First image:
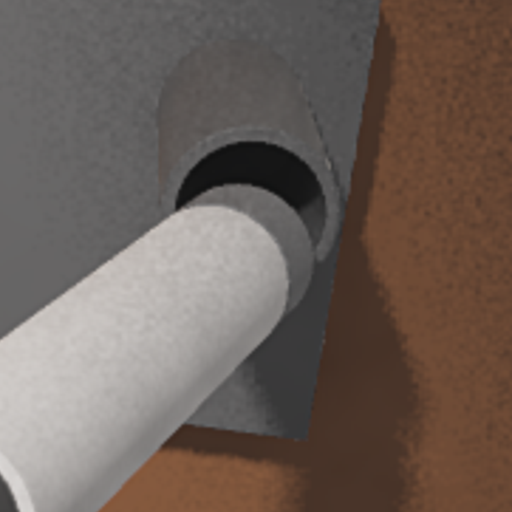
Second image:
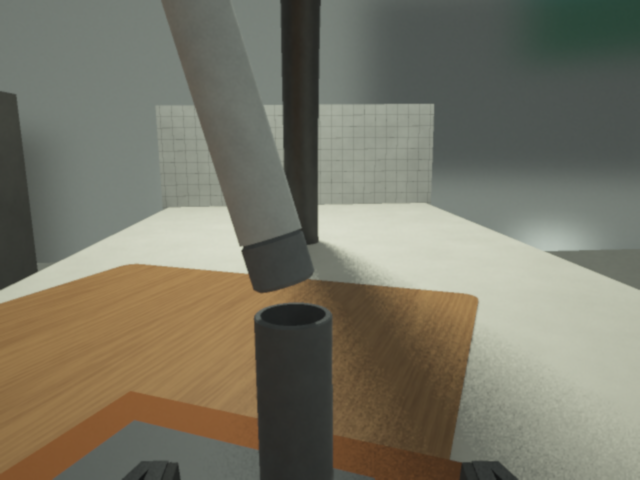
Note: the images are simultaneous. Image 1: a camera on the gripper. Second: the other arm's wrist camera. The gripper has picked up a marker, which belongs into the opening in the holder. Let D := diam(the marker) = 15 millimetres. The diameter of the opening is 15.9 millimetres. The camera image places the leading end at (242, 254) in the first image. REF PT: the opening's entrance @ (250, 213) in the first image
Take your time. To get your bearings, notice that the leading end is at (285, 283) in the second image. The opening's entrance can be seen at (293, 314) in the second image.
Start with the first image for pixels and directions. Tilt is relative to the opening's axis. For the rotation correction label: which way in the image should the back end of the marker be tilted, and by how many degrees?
Right, 16.7°
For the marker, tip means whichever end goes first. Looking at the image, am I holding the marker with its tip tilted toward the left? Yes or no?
No
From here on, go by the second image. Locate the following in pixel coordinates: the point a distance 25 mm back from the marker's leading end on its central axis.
(253, 181)
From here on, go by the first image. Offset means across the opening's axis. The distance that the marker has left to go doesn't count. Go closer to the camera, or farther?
Closer.
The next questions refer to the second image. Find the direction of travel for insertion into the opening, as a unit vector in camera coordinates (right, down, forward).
[0.01, 0.98, 0.19]
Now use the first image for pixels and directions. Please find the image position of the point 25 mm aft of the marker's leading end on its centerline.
(172, 315)
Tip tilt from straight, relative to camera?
5.1° away from the camera.
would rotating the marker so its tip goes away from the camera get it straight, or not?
no
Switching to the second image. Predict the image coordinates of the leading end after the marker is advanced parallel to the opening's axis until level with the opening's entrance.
(286, 316)
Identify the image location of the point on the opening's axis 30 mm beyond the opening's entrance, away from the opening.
(290, 189)
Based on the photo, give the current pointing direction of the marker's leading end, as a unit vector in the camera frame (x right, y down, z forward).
[0.29, 0.95, 0.07]
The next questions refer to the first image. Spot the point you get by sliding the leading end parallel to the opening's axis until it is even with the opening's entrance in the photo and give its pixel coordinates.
(239, 233)
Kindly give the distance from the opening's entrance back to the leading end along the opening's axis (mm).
8
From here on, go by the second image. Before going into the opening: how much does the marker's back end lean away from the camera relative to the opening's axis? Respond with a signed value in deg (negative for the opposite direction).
7.4
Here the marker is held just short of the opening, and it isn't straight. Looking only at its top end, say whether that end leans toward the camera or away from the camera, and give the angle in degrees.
Away from the camera, 7.4°
